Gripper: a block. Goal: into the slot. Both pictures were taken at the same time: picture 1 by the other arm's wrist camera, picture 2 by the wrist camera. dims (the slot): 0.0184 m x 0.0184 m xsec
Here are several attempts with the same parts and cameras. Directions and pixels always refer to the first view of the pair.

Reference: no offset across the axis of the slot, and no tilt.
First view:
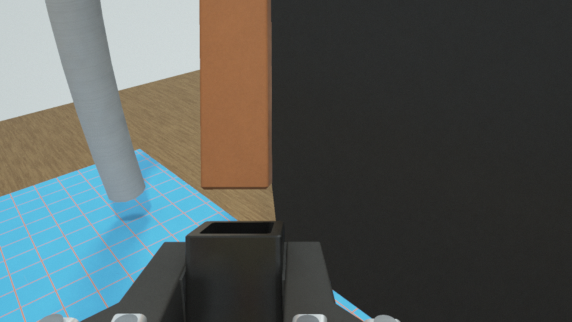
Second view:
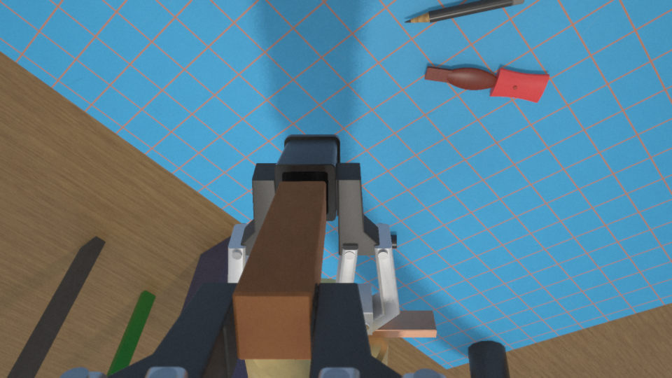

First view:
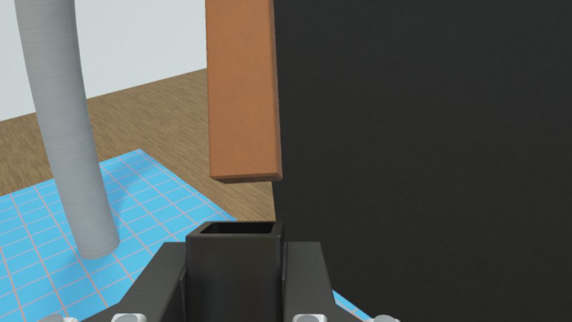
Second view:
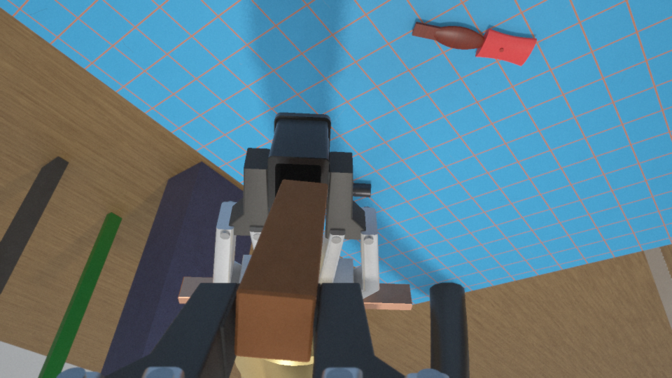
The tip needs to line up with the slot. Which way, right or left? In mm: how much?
left, 2.6 mm
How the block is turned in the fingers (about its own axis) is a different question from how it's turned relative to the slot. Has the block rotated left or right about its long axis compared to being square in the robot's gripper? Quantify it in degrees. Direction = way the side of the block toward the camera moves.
left, 5.9 degrees
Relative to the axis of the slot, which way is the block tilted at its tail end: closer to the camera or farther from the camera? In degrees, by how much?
farther, 8.7 degrees
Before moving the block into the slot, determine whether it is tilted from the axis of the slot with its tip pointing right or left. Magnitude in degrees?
right, 1.8 degrees
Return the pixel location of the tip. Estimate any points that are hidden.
(248, 180)

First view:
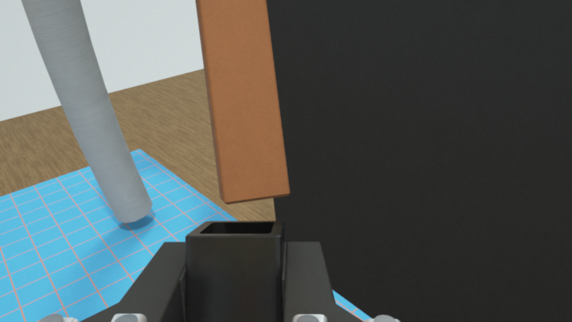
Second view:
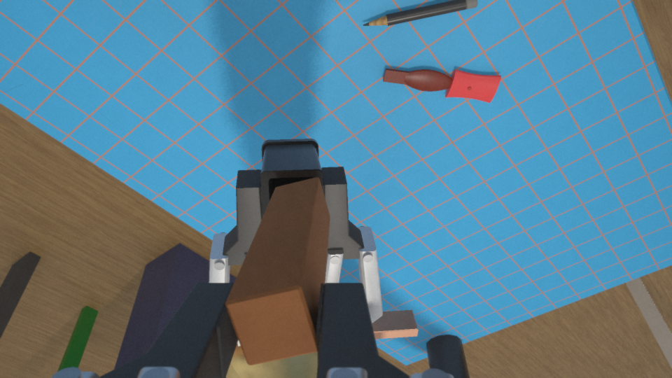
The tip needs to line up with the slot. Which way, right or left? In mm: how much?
left, 4.0 mm
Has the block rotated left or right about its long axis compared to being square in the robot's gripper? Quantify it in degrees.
right, 13.9 degrees
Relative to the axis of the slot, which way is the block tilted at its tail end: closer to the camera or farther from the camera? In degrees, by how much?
farther, 0.6 degrees
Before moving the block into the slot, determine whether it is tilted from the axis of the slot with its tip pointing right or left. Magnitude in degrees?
right, 6.7 degrees
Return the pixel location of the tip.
(253, 198)

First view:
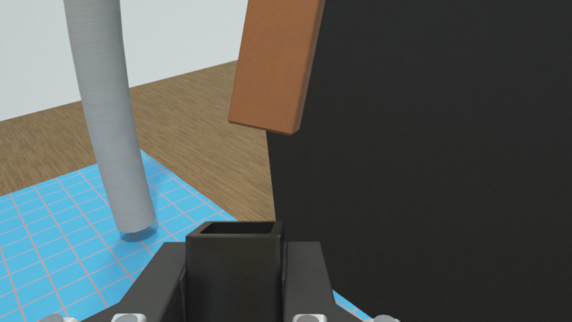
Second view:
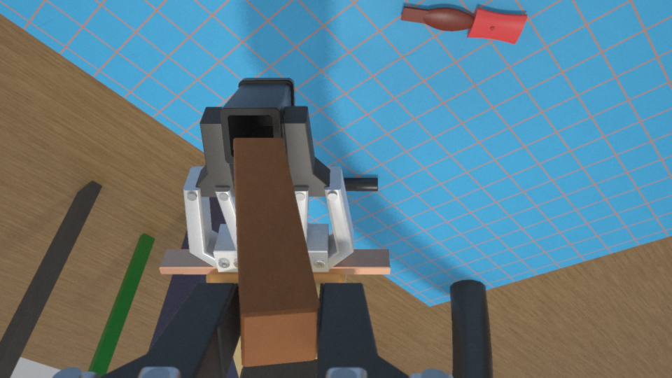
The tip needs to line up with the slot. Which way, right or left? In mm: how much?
left, 7.3 mm
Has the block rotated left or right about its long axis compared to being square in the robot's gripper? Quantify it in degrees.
left, 6.2 degrees
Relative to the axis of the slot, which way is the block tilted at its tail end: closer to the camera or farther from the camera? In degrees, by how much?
closer, 10.1 degrees
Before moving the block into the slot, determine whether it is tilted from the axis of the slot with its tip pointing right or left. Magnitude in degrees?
left, 10.7 degrees
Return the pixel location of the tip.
(265, 127)

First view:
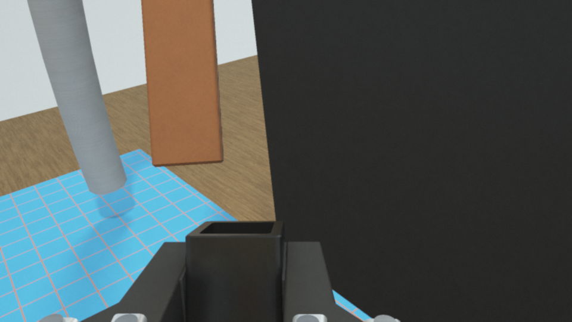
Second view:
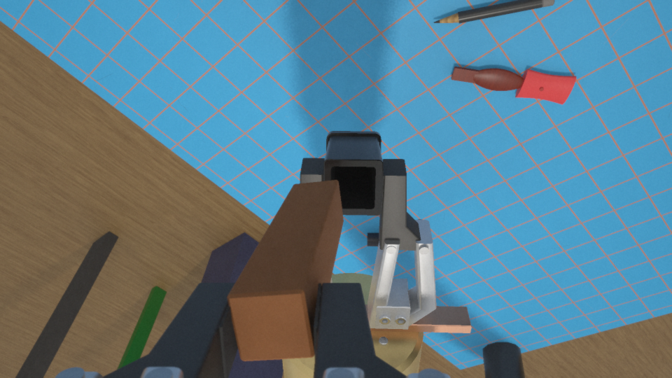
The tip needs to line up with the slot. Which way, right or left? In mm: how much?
right, 12.9 mm
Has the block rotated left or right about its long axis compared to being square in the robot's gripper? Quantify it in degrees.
right, 6.9 degrees
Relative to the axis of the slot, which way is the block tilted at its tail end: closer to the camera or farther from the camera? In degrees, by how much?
farther, 0.7 degrees
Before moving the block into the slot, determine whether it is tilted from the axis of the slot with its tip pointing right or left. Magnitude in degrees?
right, 3.2 degrees
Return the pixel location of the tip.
(190, 164)

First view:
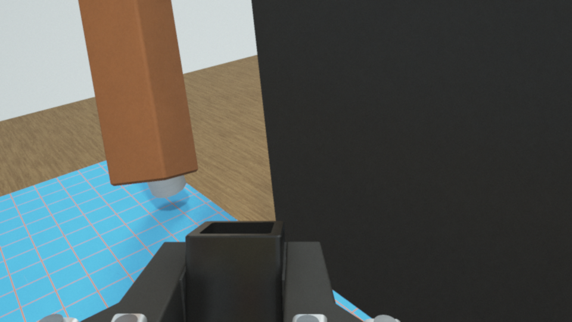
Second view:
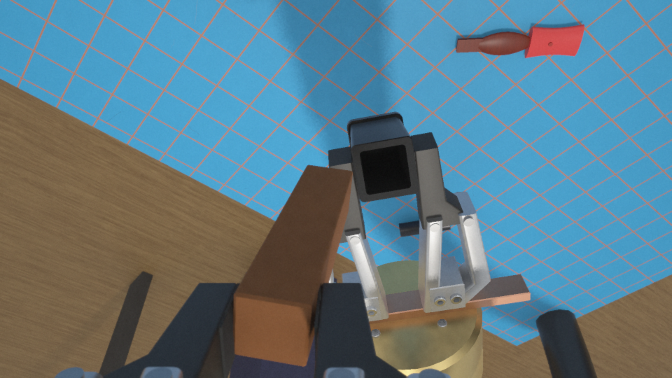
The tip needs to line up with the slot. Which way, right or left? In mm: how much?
right, 22.1 mm
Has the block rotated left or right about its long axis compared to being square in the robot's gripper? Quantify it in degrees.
left, 6.1 degrees
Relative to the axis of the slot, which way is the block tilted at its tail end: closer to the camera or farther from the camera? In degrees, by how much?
closer, 1.8 degrees
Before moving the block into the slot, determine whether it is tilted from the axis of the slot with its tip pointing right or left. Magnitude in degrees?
right, 8.4 degrees
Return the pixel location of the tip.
(156, 178)
